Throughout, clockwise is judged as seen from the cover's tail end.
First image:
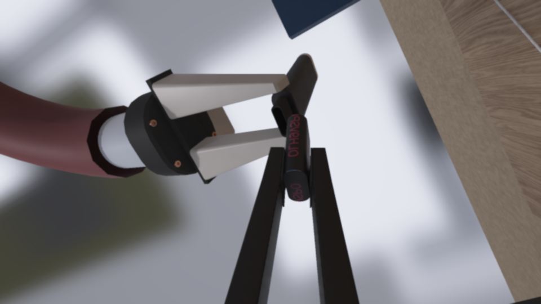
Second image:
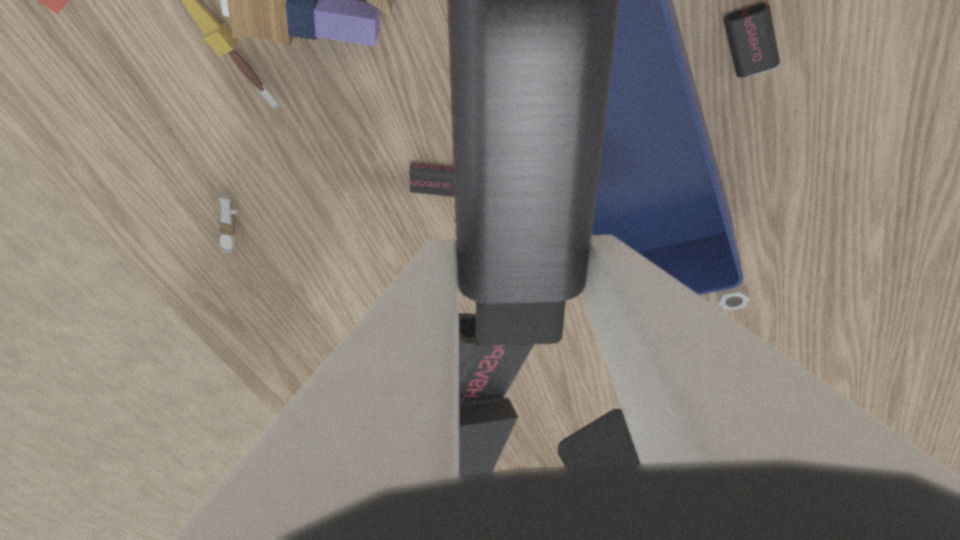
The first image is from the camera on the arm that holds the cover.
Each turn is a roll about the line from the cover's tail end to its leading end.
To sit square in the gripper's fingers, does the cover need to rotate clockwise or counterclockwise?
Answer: Clockwise

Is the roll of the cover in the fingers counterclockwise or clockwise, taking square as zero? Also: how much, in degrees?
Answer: 7 degrees counterclockwise

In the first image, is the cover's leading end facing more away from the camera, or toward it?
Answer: Away
